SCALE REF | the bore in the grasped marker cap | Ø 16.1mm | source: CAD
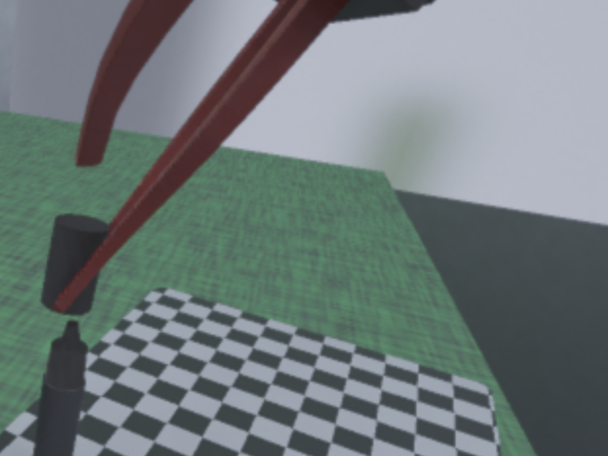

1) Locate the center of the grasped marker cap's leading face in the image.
(65, 304)
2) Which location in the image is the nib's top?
(73, 323)
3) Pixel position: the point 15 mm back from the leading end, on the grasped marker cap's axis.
(73, 264)
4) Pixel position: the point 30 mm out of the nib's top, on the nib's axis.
(85, 243)
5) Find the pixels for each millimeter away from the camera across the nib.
1.3
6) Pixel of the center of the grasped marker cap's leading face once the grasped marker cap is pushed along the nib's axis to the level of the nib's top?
(63, 318)
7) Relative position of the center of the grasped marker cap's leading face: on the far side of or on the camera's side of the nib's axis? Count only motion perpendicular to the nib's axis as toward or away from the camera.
far side
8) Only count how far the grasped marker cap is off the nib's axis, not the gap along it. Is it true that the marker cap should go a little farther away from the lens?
No
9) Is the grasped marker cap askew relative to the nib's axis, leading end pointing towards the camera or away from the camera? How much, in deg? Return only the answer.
3 degrees towards
